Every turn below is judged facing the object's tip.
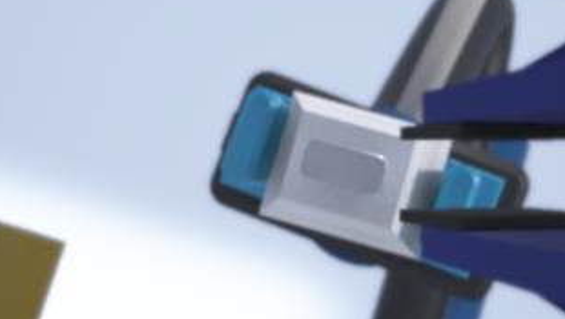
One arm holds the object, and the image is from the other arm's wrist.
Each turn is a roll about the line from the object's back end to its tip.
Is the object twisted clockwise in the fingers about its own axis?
No
